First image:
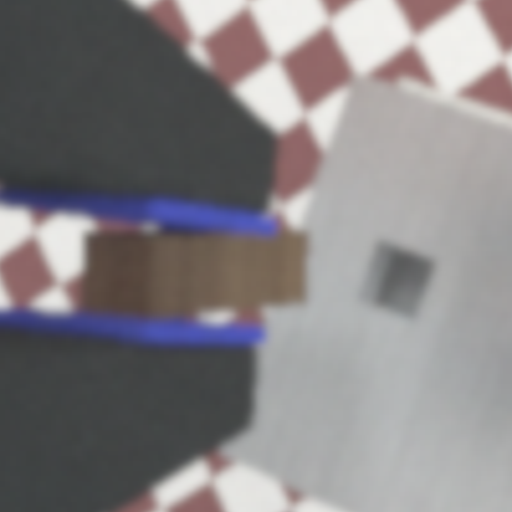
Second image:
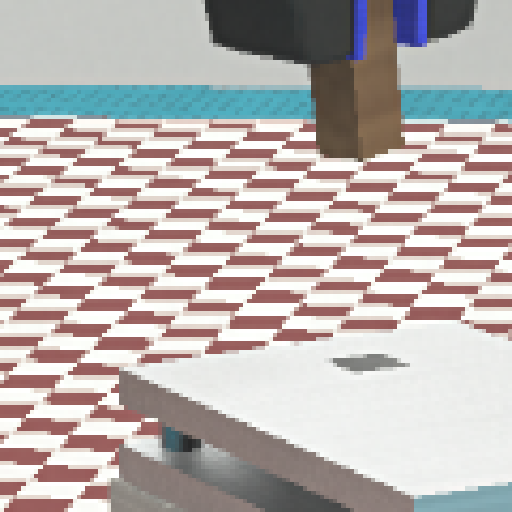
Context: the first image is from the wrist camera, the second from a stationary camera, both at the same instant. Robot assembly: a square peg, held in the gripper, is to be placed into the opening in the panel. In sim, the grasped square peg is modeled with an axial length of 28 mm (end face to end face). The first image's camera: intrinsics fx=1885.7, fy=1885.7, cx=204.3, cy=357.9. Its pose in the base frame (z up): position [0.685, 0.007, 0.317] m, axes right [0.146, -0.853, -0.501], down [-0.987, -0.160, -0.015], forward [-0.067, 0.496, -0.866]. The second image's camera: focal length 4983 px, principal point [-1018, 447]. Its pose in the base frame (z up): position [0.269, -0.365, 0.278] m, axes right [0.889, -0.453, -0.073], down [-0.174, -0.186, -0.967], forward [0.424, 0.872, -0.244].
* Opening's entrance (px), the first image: [395, 281]
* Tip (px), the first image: [275, 264]
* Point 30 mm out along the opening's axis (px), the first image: [268, 266]
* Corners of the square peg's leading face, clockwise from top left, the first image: [245, 225], [309, 230], [306, 303], [242, 297]
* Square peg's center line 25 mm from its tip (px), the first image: [135, 274]
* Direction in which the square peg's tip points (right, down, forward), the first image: [0.53, -0.08, 0.85]
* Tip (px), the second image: [361, 151]
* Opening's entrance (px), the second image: [367, 363]
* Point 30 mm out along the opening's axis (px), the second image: [366, 123]
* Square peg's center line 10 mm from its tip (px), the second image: [353, 71]
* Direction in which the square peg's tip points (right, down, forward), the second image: [0.16, 0.95, 0.27]
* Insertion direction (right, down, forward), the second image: [0.07, 0.97, 0.24]
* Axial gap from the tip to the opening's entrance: 26.4 mm
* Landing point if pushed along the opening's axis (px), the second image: [362, 361]
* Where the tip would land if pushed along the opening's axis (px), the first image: [386, 278]
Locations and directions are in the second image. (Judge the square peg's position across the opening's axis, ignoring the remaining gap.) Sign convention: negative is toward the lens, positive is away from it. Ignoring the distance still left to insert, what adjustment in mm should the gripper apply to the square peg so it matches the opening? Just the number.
-1.1
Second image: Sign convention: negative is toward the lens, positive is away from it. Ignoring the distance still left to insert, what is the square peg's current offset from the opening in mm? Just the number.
1.1
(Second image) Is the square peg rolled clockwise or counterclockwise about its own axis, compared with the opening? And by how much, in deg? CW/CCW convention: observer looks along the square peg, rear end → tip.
Counterclockwise, 15.9°
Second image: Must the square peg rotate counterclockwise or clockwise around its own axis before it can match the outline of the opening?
Clockwise
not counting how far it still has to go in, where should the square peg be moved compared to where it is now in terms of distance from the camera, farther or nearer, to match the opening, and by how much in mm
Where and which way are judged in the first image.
nearer, 1.2 mm
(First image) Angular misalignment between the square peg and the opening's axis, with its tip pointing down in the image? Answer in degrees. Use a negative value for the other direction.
-5.5
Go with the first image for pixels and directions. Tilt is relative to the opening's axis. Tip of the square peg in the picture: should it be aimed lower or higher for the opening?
lower
